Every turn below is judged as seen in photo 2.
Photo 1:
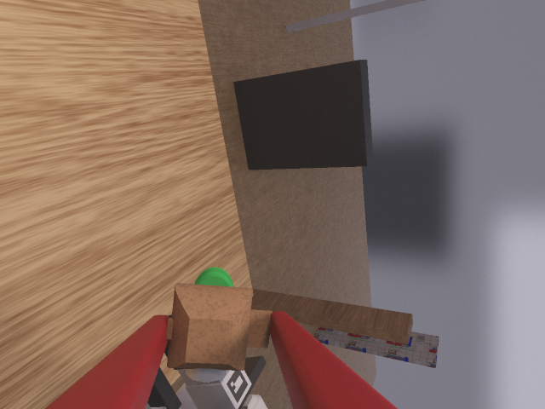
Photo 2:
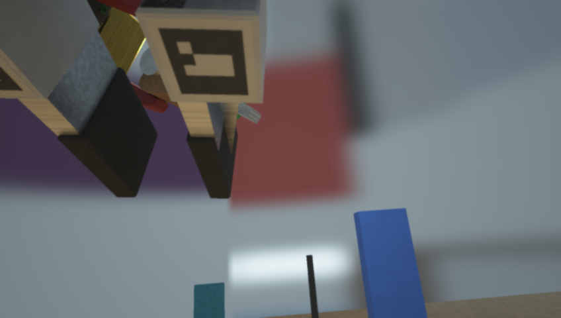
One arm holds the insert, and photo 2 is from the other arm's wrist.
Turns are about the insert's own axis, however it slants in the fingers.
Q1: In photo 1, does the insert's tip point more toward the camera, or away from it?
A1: away

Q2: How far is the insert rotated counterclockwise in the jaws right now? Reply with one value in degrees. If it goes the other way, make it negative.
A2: 5

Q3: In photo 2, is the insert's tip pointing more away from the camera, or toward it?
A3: toward
